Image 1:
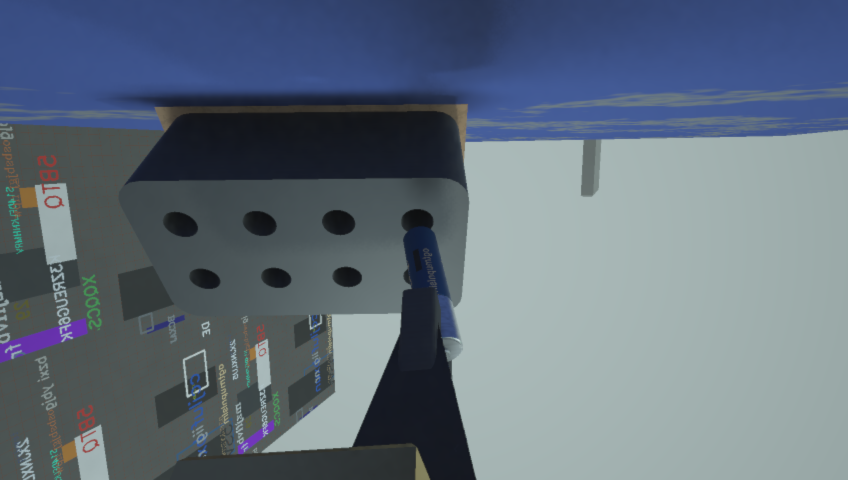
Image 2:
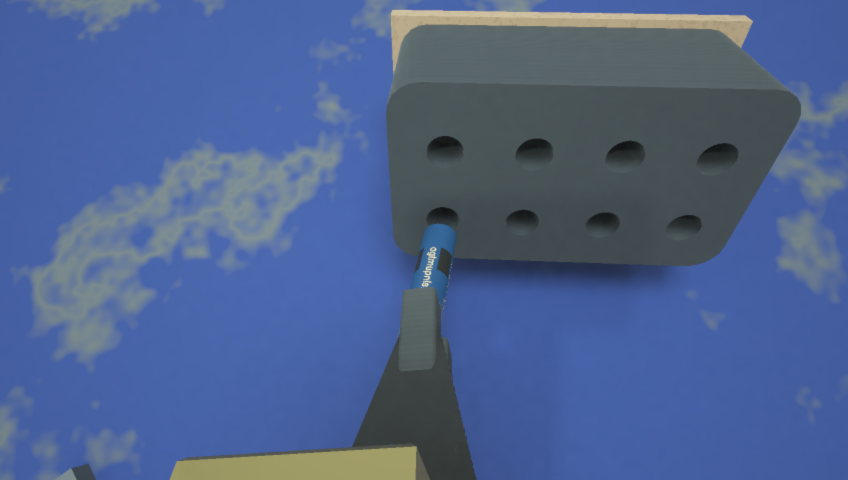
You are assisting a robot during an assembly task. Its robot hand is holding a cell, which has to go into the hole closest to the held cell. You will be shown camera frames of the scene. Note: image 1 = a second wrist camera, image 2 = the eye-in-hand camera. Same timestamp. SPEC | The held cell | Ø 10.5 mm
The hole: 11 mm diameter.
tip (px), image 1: [419, 238]
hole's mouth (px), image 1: [417, 221]
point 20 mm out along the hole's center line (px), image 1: [417, 264]
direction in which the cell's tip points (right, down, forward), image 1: [-0.14, -0.64, 0.75]
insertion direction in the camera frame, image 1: [-0.02, -0.67, 0.74]
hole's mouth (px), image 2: [442, 220]
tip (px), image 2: [440, 235]
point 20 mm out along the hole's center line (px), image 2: [441, 263]
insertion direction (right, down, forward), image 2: [0.05, -0.68, 0.73]
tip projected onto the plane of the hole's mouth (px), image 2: [441, 219]
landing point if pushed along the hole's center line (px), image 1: [419, 222]

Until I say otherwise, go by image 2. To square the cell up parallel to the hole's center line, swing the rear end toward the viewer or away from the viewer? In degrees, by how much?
1 degree toward

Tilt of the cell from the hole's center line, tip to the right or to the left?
right

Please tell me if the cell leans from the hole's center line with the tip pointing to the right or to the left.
right

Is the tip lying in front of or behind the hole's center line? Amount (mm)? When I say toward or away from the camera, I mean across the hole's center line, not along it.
0.4 mm in front

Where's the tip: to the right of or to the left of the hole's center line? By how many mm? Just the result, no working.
0.6 mm left

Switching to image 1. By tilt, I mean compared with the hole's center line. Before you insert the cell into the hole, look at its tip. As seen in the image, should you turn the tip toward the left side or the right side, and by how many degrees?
The right side, 7 degrees
